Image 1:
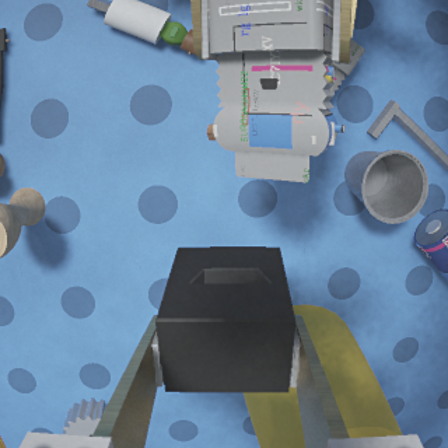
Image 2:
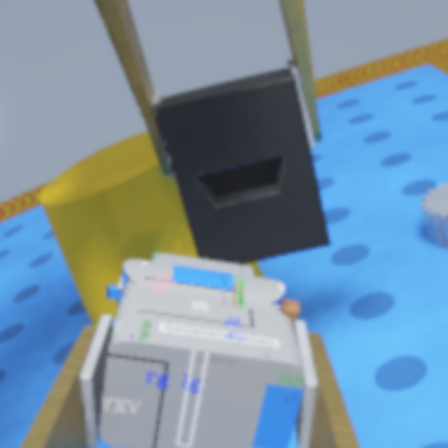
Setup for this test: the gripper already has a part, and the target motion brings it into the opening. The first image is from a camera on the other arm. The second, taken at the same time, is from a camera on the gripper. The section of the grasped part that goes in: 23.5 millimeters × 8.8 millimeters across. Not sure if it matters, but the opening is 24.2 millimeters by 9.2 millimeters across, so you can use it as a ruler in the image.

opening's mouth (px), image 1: (230, 275)
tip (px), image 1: (276, 176)
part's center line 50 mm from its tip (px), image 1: (273, 17)
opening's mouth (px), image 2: (243, 182)
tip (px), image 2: (200, 275)
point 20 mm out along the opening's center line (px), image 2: (244, 203)
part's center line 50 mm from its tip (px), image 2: (200, 383)
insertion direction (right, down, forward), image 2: [0.02, -0.49, 0.87]
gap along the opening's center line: 2.88 cm
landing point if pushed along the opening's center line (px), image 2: (204, 236)
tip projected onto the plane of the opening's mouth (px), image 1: (272, 259)
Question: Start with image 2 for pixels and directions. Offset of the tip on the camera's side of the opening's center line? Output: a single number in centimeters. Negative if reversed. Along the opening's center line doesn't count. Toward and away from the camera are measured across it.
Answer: -1.57
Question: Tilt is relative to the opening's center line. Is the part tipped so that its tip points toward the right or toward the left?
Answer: Its tip points toward the left.
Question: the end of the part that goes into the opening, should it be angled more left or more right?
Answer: right
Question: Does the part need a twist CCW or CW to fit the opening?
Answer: It needs a 24° twist CCW.
